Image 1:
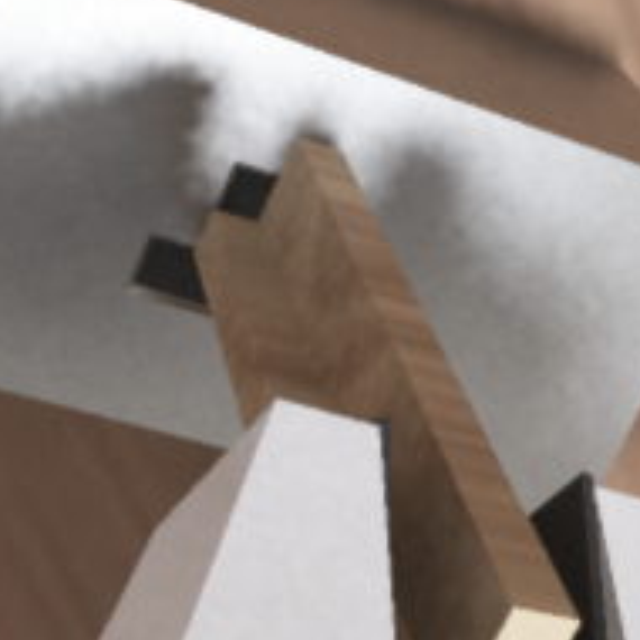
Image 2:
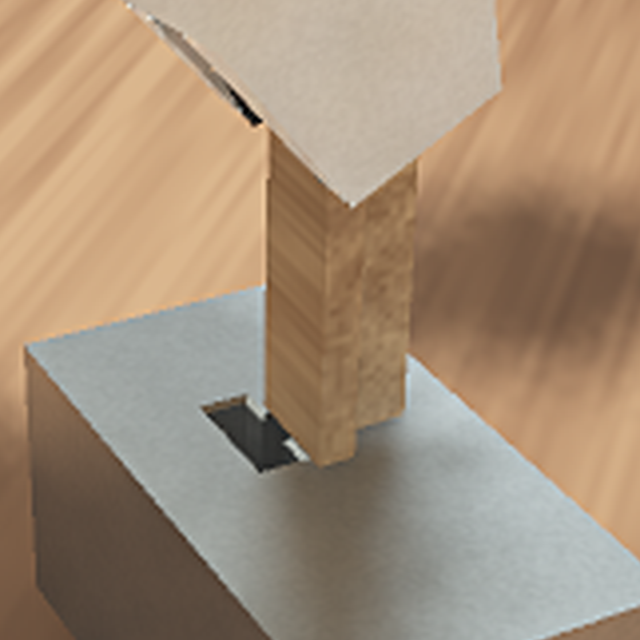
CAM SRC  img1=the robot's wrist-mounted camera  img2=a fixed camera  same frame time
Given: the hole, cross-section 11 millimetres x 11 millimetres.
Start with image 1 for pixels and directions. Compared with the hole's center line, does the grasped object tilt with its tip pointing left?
yes
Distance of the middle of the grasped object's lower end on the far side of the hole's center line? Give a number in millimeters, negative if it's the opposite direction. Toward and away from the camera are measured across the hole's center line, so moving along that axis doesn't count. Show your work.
Image 1: tip at (290, 207), hole at (233, 243)
Image 2: tip at (343, 419), hole at (288, 422)
Let g be the gap along the axis, d the offset away from image 1's camera, and s the offset to the right in image 1
s ≈ 4.6 mm
In image 1 it looks -1.3 mm out along the axis: 0.49 g + 0.87 d - 0.03 s = -1.3
In image 2 it looks 0.3 mm out along the axis: 0.84 g - 0.49 d - 0.21 s = 0.3
Solving: g = 0.5 mm, d = -1.6 mm
=> -1.6
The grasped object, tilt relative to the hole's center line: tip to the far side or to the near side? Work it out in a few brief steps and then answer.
If it were straight, the grasped object would be seen about 29° from end-on
It's seen about 32° from end-on
Its tail end leans 32 - 29 = 3° to the far side, so its tip points to the near side
=> near side
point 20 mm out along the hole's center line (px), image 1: (275, 402)
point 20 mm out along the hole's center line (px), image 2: (290, 224)
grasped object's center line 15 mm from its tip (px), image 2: (348, 277)
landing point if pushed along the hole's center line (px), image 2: (342, 424)
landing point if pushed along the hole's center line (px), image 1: (289, 204)
